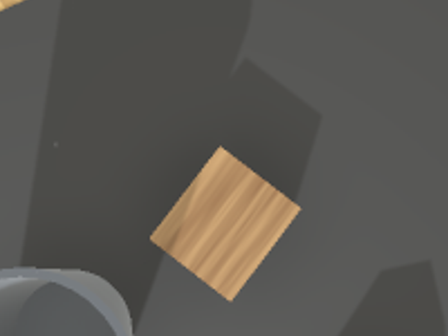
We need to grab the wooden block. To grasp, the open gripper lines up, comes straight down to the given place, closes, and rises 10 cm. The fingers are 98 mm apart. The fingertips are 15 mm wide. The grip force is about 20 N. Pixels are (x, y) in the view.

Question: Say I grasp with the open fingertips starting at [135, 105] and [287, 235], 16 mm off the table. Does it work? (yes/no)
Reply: yes
